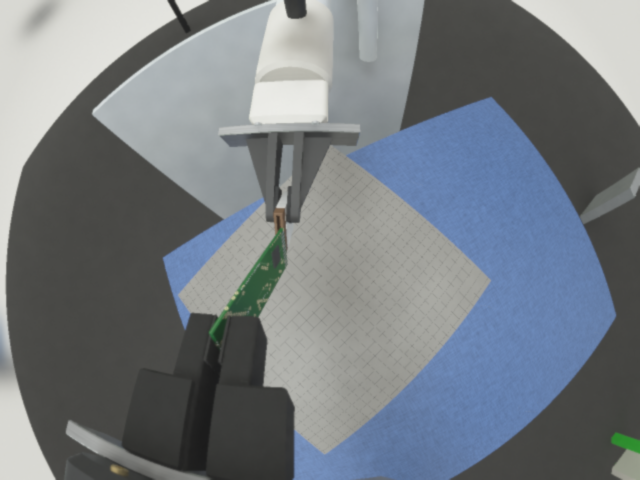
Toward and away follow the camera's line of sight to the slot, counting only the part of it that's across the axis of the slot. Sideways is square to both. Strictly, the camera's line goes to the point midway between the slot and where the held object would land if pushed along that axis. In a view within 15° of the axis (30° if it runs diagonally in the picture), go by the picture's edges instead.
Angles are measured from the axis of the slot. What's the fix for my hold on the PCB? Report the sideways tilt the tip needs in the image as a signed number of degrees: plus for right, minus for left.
-9.9°
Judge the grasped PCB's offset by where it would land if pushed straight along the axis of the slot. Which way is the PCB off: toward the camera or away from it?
Away from the camera, 1.6 mm.
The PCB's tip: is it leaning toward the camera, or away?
toward
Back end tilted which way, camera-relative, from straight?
Away from the camera.
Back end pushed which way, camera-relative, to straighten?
Toward the camera.
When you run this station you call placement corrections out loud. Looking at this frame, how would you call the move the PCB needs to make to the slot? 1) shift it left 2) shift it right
1
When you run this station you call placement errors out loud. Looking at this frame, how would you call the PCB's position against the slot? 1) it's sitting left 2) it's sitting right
2
